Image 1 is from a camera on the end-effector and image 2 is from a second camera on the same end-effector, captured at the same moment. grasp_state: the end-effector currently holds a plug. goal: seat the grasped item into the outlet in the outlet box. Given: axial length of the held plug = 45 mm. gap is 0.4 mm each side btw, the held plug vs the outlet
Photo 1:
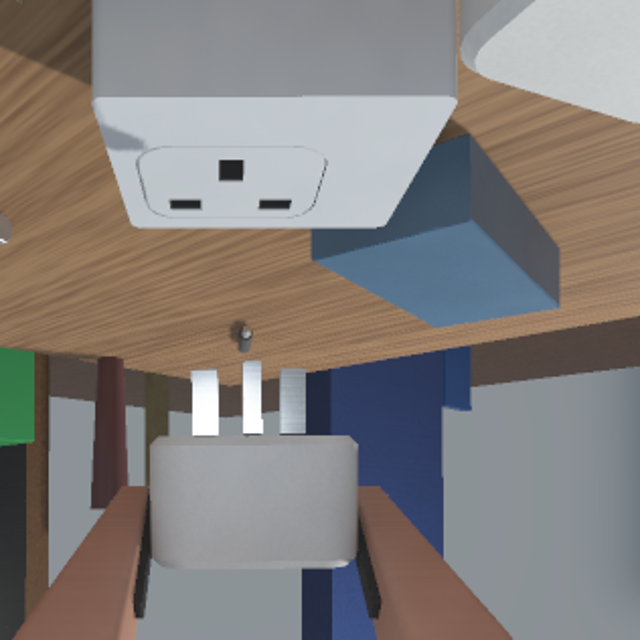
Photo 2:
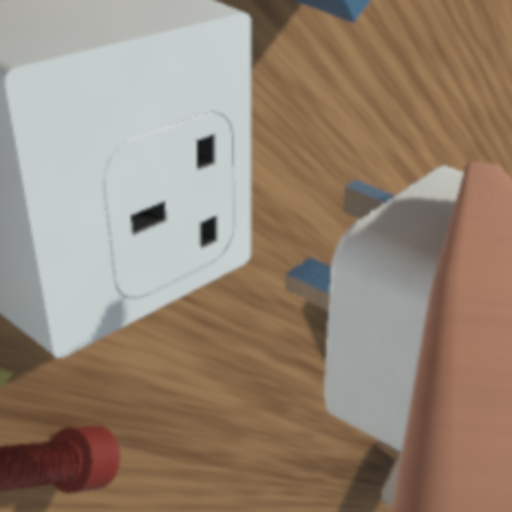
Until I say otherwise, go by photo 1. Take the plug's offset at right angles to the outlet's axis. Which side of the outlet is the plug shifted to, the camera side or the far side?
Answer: The far side, 4.1 mm.

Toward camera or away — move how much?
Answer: 4.1 mm toward the camera.

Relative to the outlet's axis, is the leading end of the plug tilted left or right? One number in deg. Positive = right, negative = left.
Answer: 0

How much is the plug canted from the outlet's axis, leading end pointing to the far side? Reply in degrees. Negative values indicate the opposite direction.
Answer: -6

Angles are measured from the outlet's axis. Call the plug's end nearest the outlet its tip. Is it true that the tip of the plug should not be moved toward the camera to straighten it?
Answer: Yes
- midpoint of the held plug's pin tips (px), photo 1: [250, 365]
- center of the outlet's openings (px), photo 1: [230, 186]
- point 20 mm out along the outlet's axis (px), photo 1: [230, 271]
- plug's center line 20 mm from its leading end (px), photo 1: [250, 449]
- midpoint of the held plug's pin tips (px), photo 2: [318, 256]
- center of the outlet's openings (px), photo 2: [175, 206]
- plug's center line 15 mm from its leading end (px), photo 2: [377, 283]
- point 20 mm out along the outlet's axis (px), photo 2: [235, 241]
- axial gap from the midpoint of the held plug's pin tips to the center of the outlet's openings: 41.0 mm
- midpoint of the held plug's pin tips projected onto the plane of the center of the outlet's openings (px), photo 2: [188, 184]
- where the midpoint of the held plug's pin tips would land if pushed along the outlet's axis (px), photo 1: [249, 194]
